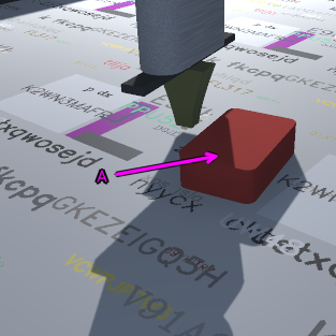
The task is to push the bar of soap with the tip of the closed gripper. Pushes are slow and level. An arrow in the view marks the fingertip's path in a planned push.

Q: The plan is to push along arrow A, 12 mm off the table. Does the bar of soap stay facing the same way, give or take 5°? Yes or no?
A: No
